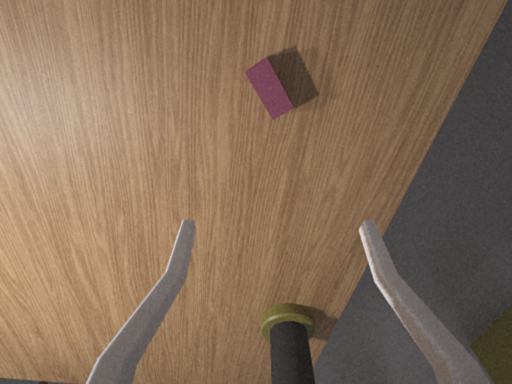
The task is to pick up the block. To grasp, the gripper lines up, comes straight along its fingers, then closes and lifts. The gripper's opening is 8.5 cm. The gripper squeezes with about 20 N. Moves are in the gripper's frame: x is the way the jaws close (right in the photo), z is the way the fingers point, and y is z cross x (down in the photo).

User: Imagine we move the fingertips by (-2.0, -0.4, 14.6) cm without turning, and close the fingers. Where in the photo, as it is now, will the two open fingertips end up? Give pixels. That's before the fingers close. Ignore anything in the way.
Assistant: (198, 85) and (295, 85)

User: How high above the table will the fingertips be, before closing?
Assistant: 1.2 cm

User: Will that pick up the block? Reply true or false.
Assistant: true
